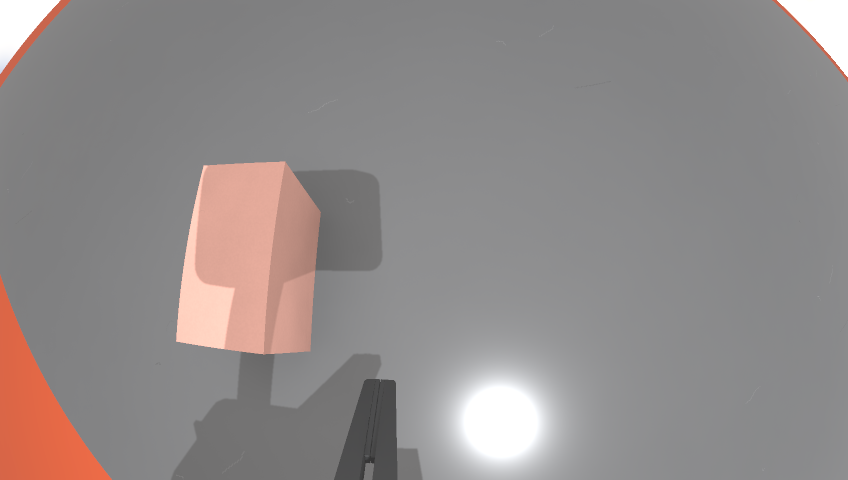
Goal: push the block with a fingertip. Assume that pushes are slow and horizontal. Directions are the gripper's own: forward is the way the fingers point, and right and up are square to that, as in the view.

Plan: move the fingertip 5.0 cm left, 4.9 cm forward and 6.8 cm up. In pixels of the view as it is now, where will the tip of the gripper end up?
(279, 177)

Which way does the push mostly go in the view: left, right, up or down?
up

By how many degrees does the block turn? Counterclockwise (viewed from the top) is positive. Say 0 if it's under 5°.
16

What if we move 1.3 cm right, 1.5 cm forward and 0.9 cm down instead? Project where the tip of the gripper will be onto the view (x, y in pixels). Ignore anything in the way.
(414, 376)

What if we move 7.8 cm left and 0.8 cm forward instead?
(209, 352)
